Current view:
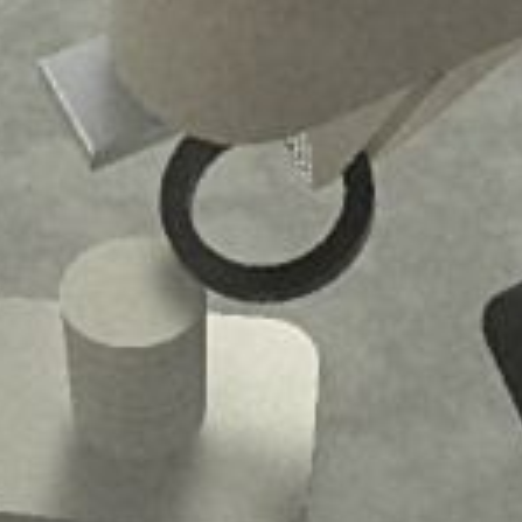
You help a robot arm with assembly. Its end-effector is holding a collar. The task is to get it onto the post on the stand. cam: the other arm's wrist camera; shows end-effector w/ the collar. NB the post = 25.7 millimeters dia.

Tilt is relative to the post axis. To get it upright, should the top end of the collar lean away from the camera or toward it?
away

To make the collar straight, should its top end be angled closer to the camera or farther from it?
It should be angled farther from the camera.

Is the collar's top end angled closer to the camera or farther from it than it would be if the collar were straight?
It's angled closer to the camera.

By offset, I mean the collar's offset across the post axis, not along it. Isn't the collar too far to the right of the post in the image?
Yes

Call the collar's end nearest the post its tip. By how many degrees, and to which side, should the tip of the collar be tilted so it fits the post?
9° to the left

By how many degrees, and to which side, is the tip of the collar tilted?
9° to the right

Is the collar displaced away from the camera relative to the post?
Yes

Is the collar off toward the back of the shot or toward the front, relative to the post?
Toward the back
